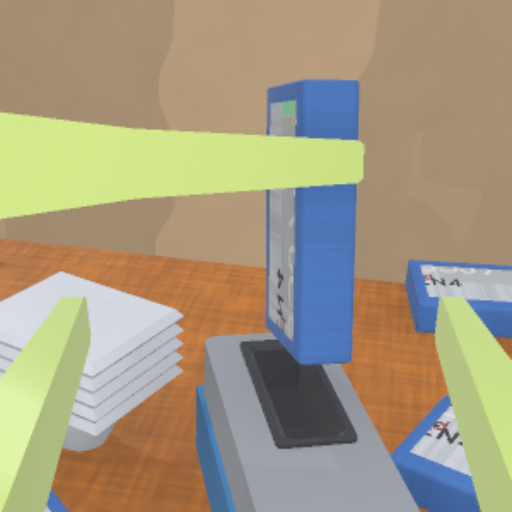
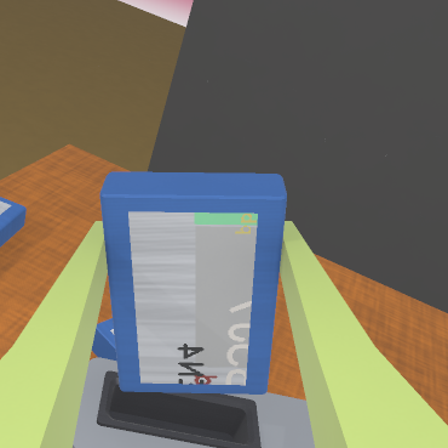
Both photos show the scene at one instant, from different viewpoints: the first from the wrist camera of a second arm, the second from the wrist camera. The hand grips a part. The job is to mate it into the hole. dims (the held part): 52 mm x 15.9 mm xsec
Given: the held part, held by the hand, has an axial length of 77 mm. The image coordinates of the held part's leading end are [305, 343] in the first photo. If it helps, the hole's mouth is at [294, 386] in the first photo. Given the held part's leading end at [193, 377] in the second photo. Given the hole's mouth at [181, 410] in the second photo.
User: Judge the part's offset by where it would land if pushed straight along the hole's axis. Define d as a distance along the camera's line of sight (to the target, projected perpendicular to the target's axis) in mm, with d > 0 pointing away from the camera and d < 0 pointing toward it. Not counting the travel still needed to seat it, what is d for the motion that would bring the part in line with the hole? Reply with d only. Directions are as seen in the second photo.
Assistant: -2

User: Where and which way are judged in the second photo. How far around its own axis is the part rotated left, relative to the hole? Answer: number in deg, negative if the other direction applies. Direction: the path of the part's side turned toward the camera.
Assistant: 2

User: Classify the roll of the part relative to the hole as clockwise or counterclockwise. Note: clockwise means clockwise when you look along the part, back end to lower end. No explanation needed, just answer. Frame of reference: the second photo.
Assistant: Clockwise

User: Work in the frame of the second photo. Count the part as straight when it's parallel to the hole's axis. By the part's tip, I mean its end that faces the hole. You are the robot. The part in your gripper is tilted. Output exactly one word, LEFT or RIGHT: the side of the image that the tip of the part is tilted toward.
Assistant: RIGHT

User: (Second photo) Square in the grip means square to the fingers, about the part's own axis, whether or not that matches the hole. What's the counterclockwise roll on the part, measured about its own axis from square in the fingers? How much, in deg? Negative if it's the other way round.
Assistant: -2
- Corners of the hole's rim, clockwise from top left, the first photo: [252, 346], [299, 343], [342, 431], [287, 436]
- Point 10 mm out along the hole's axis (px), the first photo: [296, 359]
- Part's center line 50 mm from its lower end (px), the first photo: [307, 179]
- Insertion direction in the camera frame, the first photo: [-0.05, 0.87, 0.49]
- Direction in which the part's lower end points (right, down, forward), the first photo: [0.00, 0.97, 0.23]
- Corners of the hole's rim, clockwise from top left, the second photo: [115, 379], [247, 406], [250, 442], [109, 415]
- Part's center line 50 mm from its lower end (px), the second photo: [193, 262]
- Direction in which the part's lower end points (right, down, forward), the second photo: [0.00, 0.84, 0.54]
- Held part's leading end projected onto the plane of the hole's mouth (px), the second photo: [182, 405]
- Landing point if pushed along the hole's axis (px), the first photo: [301, 385]
